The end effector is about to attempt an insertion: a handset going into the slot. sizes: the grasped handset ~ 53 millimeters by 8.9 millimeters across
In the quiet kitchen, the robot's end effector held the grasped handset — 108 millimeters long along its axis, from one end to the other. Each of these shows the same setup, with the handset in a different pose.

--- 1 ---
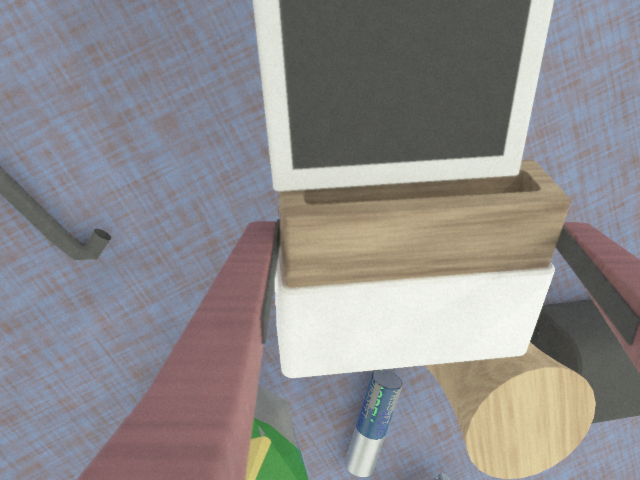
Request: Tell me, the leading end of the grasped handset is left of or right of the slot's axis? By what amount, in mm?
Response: left, 6.3 mm
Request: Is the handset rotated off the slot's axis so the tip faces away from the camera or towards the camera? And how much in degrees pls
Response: away, 2°
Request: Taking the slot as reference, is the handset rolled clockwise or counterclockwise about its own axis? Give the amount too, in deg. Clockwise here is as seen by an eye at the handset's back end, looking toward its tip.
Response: clockwise, 5°

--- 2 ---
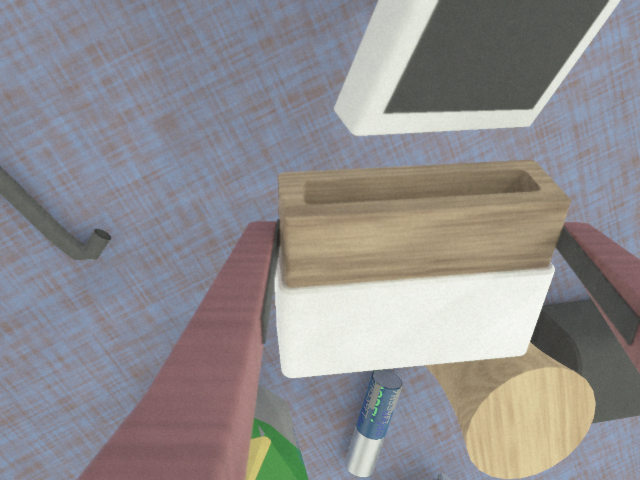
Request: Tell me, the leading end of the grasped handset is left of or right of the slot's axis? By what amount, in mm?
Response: right, 2.1 mm
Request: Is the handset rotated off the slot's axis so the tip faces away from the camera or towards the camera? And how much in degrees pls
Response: away, 5°
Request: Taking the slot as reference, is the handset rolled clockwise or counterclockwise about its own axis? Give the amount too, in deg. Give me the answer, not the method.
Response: counterclockwise, 22°

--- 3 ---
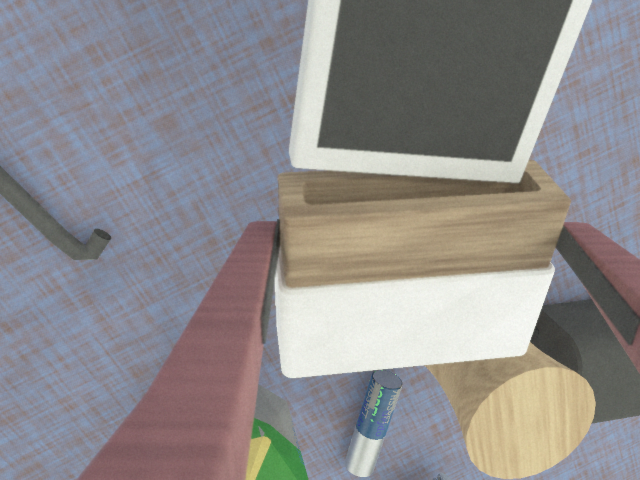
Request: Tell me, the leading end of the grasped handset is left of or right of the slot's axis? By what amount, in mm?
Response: left, 3.9 mm
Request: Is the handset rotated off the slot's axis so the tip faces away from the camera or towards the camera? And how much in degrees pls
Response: towards, 4°
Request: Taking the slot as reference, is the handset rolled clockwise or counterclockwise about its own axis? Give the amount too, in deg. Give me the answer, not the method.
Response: 0°

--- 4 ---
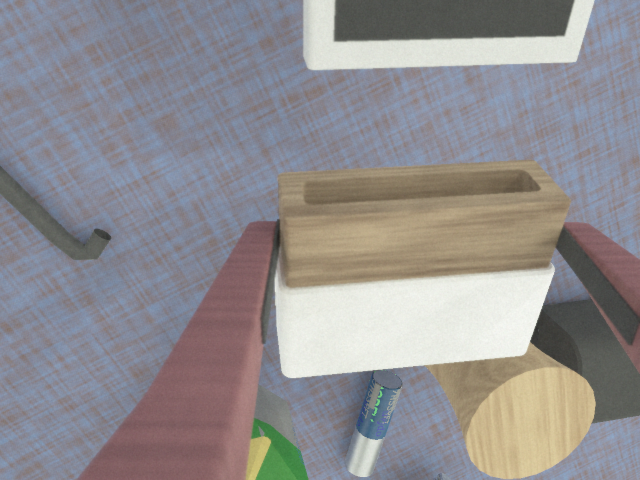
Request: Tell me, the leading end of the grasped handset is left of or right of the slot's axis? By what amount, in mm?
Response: 0.0 mm
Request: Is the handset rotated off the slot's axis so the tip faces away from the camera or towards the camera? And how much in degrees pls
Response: 0°
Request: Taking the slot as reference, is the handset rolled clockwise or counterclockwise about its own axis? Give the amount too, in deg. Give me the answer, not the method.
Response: 0°

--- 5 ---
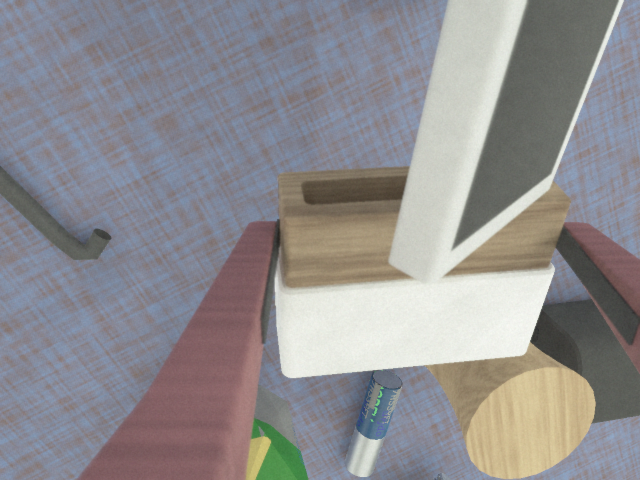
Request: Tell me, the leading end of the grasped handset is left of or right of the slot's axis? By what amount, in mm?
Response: right, 13.2 mm
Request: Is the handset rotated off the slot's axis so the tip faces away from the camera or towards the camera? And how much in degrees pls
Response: towards, 4°
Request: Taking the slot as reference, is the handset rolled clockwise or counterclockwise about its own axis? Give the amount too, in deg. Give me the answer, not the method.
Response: counterclockwise, 41°

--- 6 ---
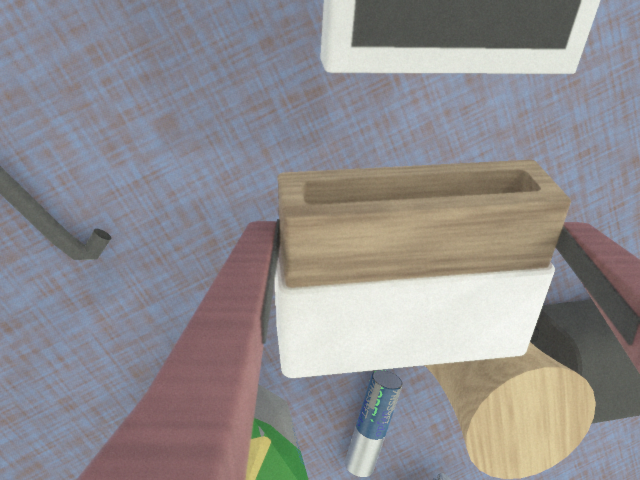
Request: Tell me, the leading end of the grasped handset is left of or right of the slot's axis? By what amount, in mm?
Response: right, 1.9 mm
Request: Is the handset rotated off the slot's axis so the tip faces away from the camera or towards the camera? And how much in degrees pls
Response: away, 1°
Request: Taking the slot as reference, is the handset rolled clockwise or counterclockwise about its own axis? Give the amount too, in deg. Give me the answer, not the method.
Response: 0°

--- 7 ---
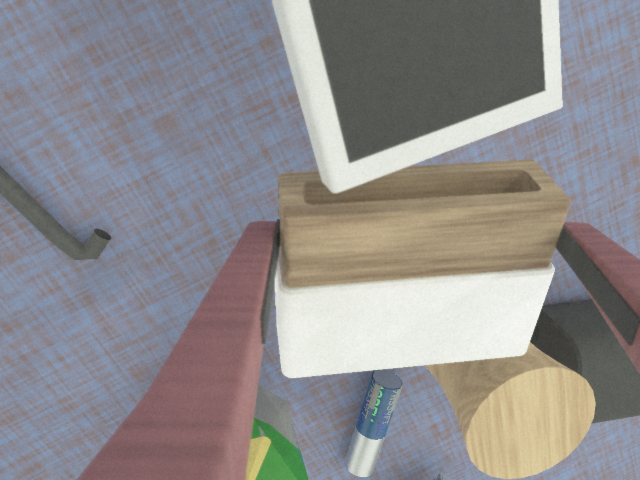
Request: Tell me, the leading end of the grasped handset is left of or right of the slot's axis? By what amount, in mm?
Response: right, 3.1 mm
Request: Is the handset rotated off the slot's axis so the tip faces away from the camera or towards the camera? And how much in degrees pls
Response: towards, 3°
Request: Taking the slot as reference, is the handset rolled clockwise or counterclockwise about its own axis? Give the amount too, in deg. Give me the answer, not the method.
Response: counterclockwise, 11°

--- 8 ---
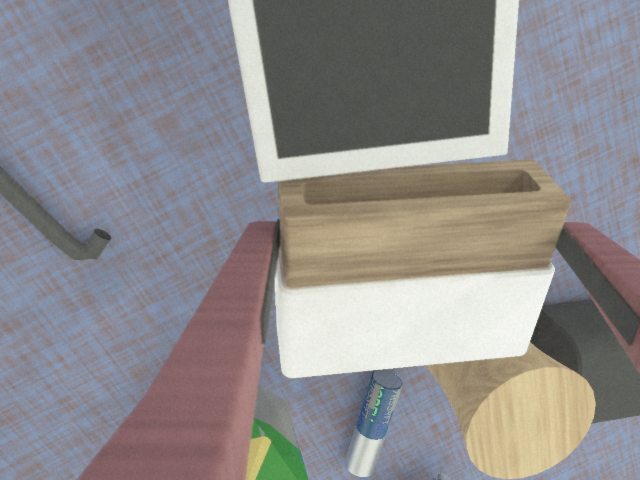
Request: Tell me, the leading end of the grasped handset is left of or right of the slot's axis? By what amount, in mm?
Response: left, 9.4 mm
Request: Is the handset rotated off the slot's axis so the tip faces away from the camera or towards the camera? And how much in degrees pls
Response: towards, 3°
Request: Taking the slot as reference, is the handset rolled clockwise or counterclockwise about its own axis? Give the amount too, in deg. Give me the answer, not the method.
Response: clockwise, 6°
